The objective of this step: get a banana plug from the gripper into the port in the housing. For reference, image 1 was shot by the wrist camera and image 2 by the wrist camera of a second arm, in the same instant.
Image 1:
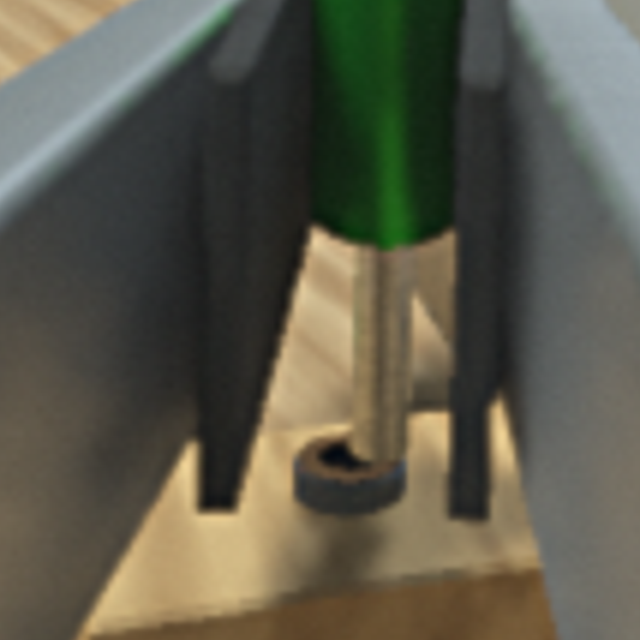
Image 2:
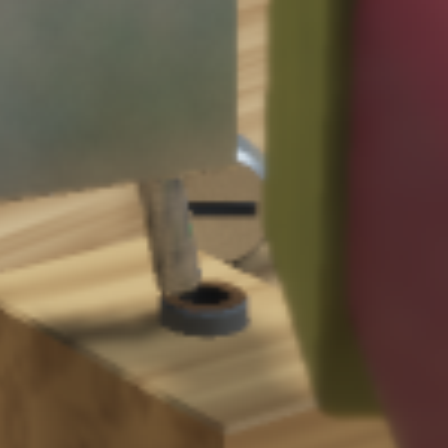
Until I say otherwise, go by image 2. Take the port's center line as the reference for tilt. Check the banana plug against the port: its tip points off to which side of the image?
Right
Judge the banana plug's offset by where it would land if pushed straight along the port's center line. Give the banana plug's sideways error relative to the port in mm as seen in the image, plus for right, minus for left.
-2.1 mm
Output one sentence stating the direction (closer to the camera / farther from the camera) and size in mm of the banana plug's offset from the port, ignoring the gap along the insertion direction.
The banana plug is 3.0 mm closer to the camera.
